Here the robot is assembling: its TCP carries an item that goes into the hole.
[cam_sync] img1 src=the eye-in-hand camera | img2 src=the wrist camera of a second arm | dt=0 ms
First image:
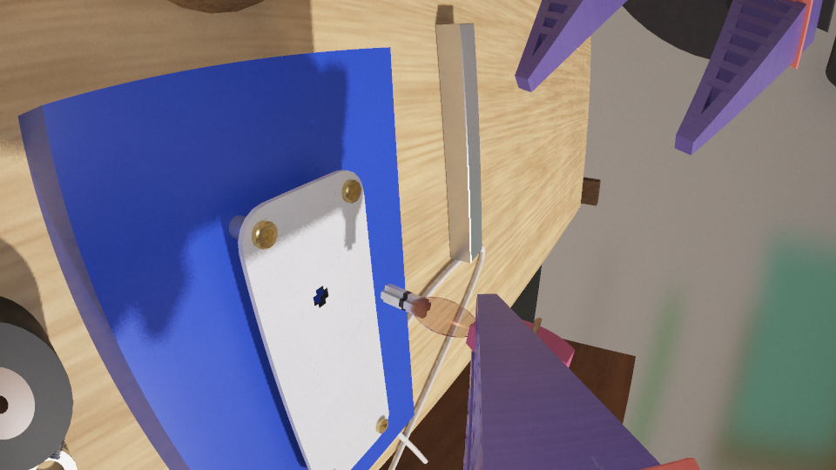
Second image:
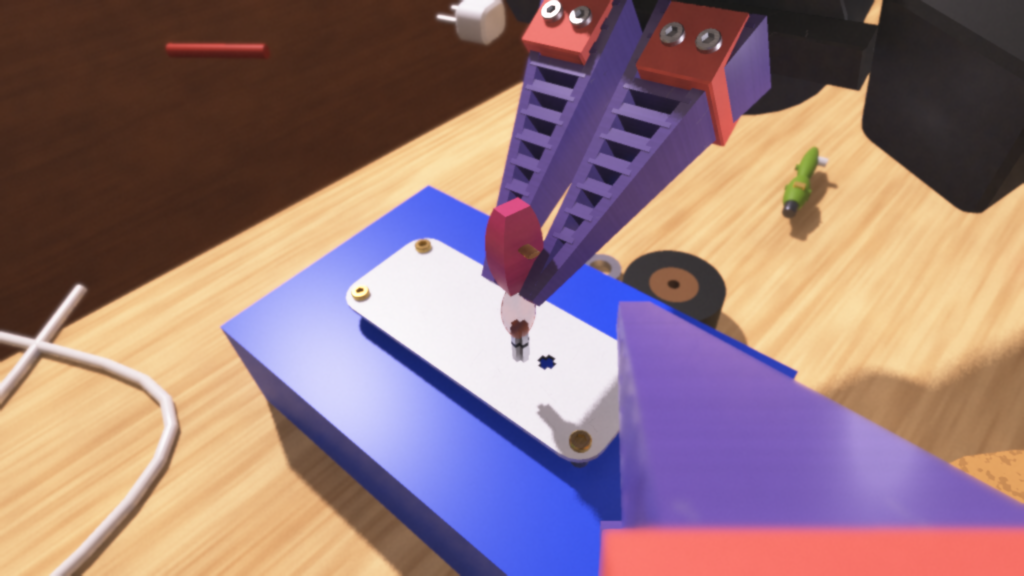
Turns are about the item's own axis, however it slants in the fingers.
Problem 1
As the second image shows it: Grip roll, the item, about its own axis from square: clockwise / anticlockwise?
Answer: clockwise
